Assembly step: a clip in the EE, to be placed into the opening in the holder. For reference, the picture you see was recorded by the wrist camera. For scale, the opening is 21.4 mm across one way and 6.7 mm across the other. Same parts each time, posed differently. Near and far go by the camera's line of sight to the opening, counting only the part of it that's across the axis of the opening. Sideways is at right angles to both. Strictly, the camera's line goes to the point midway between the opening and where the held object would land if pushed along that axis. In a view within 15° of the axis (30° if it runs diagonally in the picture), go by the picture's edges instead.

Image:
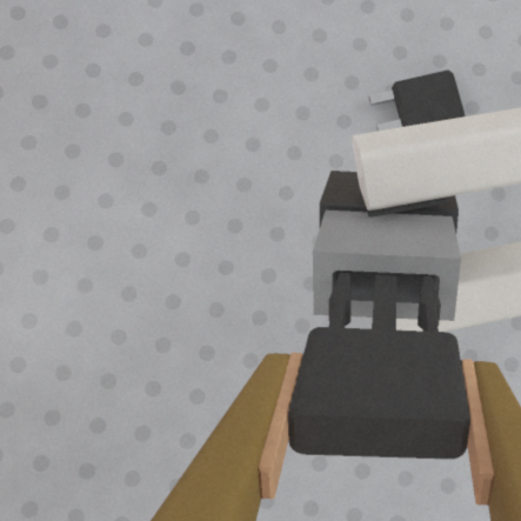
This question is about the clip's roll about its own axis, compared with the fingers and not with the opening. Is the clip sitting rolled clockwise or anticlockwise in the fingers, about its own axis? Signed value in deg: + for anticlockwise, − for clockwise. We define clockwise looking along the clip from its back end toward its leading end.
0
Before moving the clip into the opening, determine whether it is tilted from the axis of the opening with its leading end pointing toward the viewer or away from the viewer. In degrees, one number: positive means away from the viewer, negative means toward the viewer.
0
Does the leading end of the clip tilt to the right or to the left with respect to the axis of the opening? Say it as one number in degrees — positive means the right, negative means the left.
0
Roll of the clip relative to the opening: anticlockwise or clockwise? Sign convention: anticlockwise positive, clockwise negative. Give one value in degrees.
0

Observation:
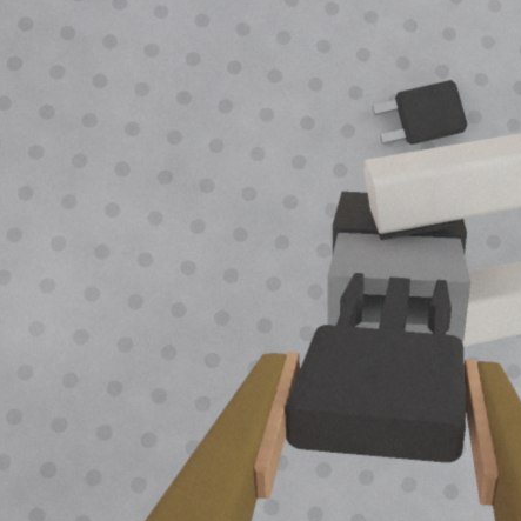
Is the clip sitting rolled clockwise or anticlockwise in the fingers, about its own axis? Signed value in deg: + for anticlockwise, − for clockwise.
0
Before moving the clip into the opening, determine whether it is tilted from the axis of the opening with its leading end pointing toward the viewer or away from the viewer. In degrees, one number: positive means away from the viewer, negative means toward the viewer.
0
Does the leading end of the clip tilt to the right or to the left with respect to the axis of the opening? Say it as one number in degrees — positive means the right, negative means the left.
+5
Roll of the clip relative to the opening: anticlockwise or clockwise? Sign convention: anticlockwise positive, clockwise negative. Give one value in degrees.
0

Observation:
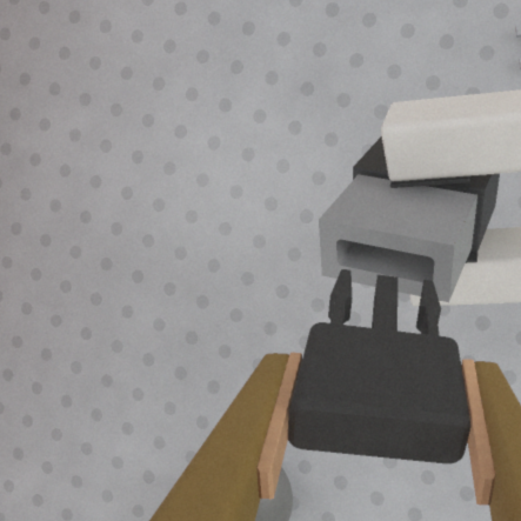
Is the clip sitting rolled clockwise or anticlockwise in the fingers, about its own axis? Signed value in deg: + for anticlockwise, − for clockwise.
-5
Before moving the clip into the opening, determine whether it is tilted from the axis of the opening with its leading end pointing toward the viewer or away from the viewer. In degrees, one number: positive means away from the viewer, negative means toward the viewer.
+15
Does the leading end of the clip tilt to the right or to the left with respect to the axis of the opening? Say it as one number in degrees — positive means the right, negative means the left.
-12
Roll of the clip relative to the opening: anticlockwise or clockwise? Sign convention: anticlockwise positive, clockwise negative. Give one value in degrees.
-5

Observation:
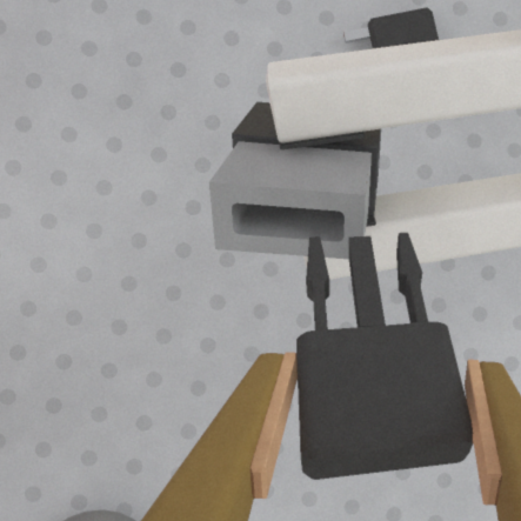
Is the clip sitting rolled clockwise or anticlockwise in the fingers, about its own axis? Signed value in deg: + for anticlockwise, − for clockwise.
-1
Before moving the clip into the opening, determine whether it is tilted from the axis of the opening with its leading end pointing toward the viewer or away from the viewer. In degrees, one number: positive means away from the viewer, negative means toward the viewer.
-13
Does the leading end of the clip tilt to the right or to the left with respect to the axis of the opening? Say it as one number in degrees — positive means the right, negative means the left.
-13
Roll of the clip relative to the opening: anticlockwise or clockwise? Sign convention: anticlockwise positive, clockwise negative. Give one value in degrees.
+2

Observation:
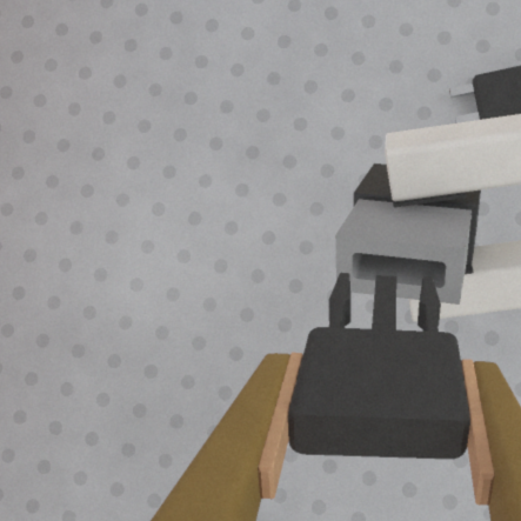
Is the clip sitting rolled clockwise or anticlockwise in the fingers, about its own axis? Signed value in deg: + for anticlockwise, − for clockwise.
0
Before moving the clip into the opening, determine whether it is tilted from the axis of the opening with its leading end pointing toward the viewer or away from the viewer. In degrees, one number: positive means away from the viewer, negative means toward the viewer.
+4
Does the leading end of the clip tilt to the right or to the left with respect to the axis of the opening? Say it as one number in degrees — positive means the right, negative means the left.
-9
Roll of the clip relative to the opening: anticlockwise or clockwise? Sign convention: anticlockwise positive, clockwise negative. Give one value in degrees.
-1

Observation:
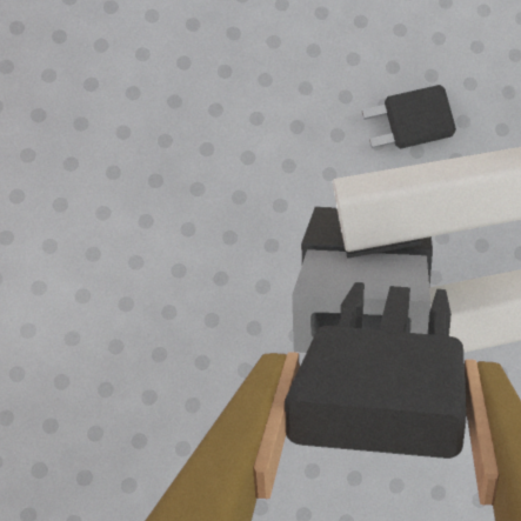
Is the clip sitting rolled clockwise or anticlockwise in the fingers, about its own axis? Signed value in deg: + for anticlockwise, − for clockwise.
0
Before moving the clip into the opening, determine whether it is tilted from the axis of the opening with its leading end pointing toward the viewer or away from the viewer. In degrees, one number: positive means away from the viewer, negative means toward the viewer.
+5
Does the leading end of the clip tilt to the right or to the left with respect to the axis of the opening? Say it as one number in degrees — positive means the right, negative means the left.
+5
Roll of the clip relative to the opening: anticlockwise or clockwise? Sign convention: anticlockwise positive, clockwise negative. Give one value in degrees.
0

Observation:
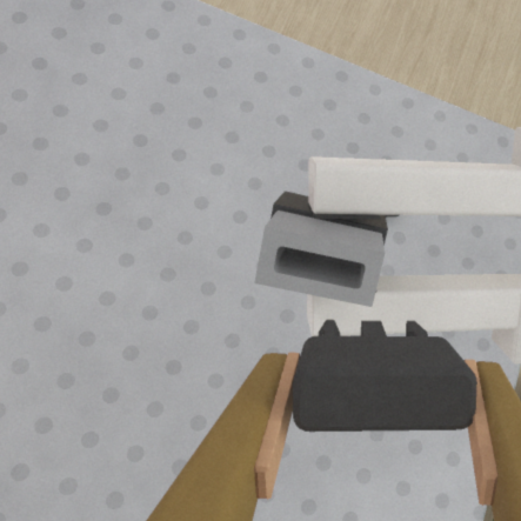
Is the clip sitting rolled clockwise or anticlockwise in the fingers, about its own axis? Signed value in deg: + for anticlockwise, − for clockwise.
+1
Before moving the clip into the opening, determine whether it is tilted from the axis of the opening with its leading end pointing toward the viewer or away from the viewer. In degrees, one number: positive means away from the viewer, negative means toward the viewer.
+10
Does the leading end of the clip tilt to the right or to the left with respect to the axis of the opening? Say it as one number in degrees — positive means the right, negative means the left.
-1
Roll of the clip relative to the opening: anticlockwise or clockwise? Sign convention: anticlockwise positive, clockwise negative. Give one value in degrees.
+11

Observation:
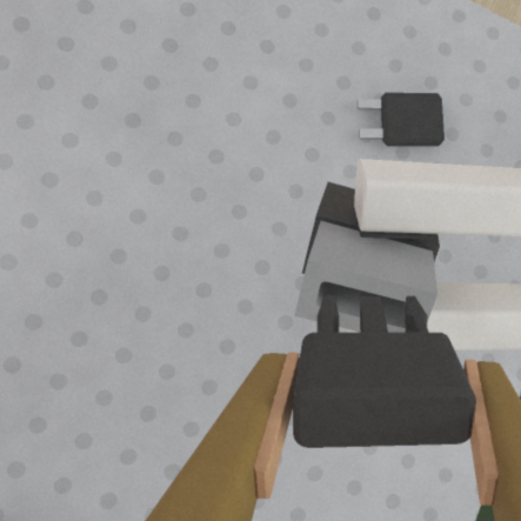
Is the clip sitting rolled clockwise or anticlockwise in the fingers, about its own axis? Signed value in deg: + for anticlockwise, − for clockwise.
0
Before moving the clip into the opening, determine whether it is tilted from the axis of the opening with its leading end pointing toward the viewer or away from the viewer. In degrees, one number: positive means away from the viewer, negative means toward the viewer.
+10
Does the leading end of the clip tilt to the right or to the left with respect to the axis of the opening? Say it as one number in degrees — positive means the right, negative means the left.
-5
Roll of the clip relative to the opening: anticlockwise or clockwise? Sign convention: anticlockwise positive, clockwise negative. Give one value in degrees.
+13
